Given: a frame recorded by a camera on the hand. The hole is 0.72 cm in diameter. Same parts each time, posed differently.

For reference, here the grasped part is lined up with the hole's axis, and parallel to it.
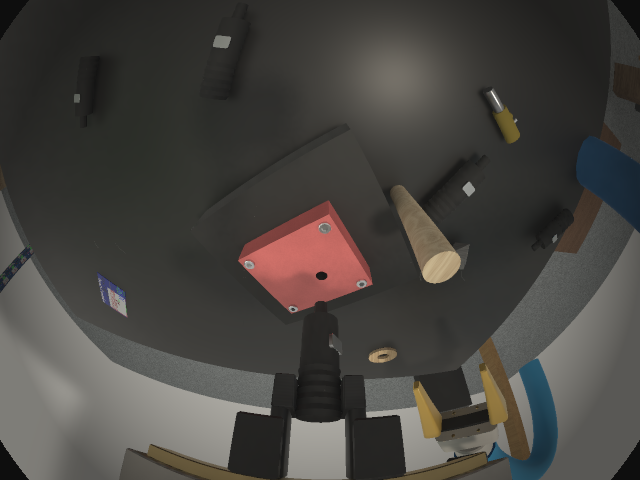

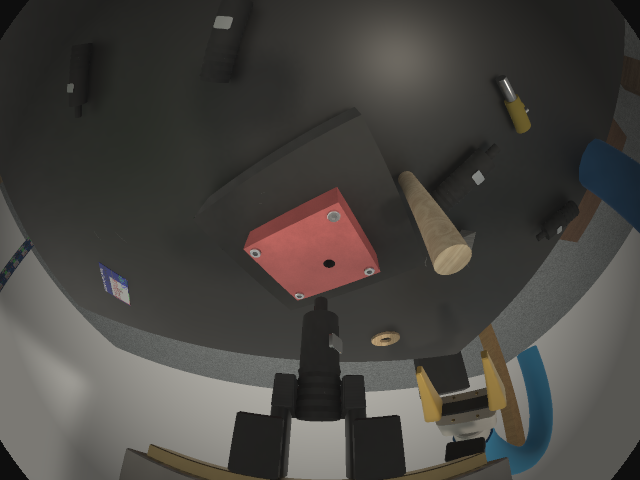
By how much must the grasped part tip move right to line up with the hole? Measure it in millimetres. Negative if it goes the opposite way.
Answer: +4.4
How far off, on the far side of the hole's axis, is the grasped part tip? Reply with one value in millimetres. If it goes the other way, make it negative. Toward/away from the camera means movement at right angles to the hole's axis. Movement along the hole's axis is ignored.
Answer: +0.8
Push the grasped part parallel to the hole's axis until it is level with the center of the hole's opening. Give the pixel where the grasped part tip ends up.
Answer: (321, 264)

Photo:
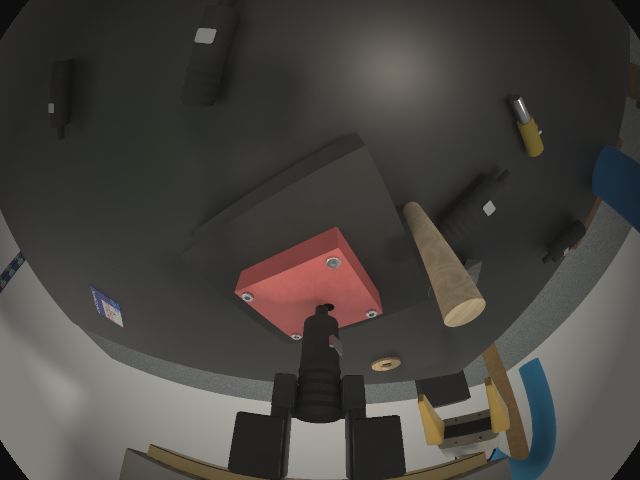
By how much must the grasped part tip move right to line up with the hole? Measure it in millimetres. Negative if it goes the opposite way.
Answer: +3.6
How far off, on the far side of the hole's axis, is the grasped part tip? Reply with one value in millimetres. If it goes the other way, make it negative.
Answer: +0.1
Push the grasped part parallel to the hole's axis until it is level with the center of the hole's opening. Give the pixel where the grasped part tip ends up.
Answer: (321, 307)

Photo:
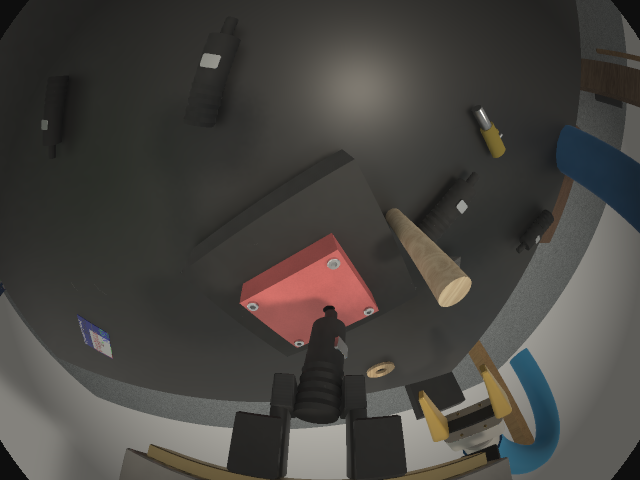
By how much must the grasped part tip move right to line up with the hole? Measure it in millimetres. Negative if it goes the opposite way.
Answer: -0.9
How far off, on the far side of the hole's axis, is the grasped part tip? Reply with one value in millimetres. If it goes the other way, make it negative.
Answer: -4.4
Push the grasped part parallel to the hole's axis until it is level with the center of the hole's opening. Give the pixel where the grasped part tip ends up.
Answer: (329, 304)

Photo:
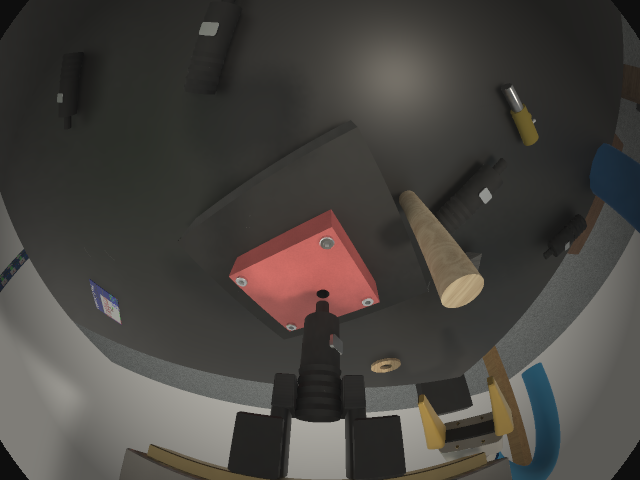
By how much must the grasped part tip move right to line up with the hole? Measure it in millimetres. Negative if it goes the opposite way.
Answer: +0.1
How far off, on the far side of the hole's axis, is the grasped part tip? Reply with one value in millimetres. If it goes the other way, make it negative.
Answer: +3.3
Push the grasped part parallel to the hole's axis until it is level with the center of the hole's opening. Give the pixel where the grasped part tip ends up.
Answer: (322, 297)

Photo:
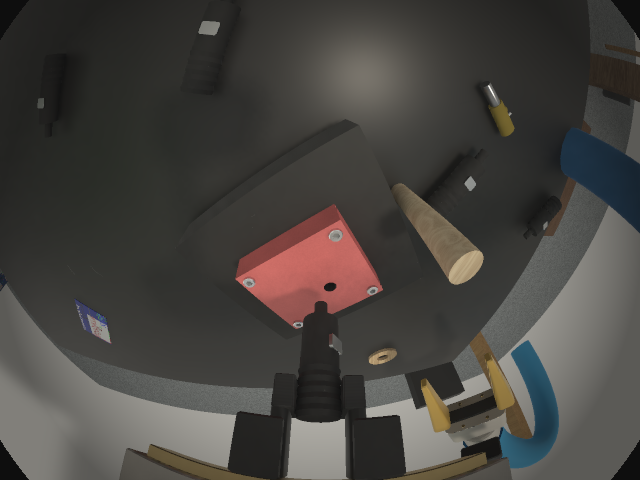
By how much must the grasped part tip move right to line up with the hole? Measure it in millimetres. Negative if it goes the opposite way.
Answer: +6.7
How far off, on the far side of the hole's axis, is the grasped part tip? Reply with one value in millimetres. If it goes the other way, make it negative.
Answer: +3.1
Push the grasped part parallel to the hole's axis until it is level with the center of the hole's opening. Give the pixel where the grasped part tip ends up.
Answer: (319, 292)

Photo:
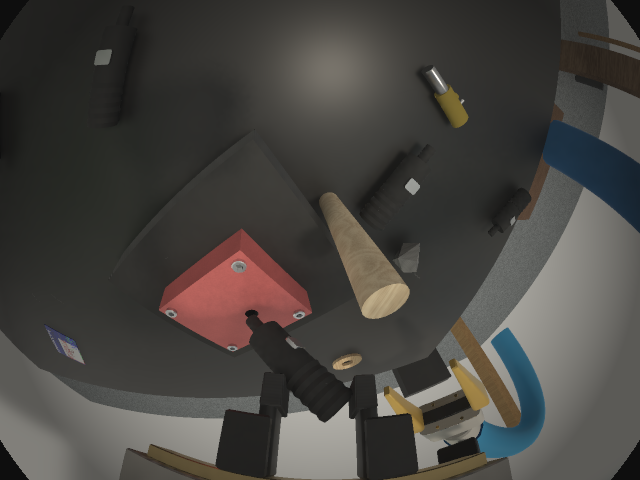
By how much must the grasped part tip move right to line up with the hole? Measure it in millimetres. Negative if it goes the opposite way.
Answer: +0.5
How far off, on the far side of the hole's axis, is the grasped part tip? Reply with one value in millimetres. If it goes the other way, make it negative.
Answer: -1.6
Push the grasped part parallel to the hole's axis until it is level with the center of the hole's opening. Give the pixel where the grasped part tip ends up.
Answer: (250, 312)

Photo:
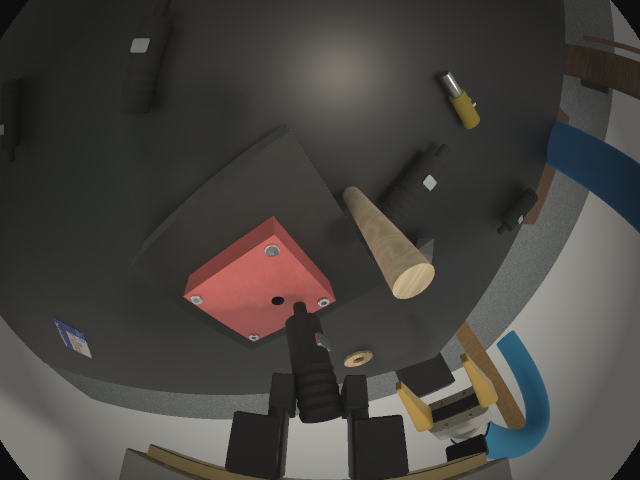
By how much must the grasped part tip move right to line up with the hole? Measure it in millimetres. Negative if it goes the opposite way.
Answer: -11.0
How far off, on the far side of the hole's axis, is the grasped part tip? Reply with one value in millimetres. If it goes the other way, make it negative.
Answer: +1.8
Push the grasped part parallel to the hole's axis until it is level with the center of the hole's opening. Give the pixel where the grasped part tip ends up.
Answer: (298, 300)
